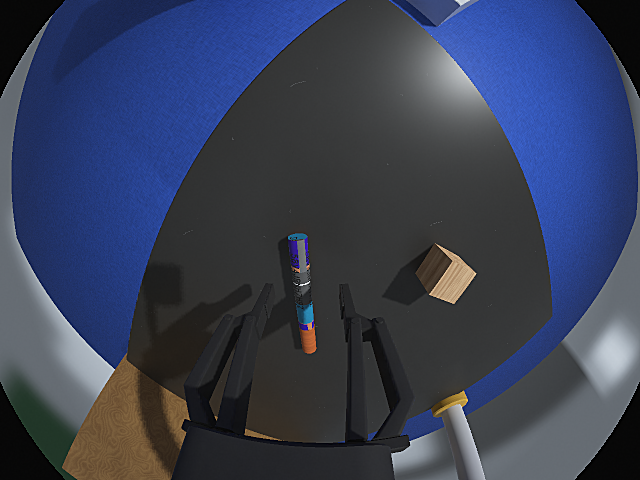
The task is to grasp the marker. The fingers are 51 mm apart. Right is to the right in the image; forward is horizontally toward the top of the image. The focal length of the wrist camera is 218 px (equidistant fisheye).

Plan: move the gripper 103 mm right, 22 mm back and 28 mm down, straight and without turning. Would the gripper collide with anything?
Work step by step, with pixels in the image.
Path of the gripper's tip: [306, 290] to [413, 289]
Height above the table: 34 mm to 6 mm
After 84 mm, a finger hits the cube at [436, 297].
Answer: Yes

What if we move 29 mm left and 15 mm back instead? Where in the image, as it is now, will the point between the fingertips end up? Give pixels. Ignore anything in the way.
[272, 304]
